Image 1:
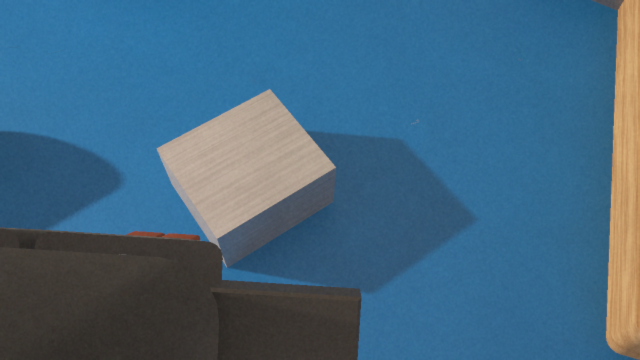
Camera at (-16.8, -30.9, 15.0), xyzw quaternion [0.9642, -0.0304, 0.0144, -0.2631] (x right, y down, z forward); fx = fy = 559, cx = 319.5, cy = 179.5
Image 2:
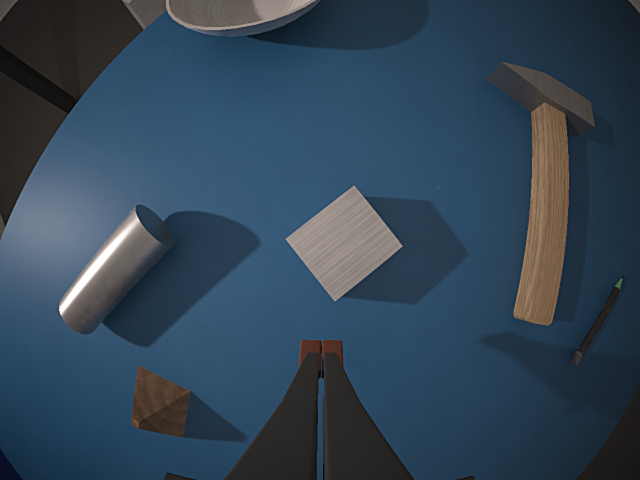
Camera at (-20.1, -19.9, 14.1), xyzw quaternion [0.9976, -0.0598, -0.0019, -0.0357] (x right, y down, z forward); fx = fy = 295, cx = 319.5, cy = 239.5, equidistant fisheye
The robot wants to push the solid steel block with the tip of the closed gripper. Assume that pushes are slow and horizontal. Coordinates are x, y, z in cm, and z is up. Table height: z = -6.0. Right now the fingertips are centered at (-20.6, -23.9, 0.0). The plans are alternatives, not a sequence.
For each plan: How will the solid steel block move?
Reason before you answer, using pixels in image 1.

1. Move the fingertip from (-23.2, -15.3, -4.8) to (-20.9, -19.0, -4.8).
Center of mass: (249, 176)
Path: (146, 112) to (195, 182)
Looking along the push, its line passes 1.9 cm right of the center of mass.
Pushing on the right turns it counterclockwise.
Answer: It slides, and turns counterclockwise by about 40° (seen from above).

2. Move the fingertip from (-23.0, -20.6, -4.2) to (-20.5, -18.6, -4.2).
Center of mass: (249, 176)
Path: (136, 213) to (202, 166)
Looking along the push, its line passes 1.4 cm left of the center of mass.
Pushing on the left turns it clockwise.
Answer: It slides, and turns clockwise by about 15° (seen from above).

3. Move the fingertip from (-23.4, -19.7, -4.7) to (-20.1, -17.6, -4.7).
Center of mass: (249, 176)
Path: (130, 198) to (215, 151)
Looking along the push, its line passes 1.9 cm left of the center of mass.
Pushing on the left turns it clockwise.
Answer: It slides, and turns clockwise by about 30° (seen from above).

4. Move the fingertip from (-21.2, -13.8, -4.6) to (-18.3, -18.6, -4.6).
Center of mass: (249, 176)
Path: (192, 81) to (257, 166)
Looking along the push, its line passes 0.5 cm left of the center of mass.
Pushing on the left turns it clockwise.
Answer: It slides, and turns clockwise by about 15° (seen from above).
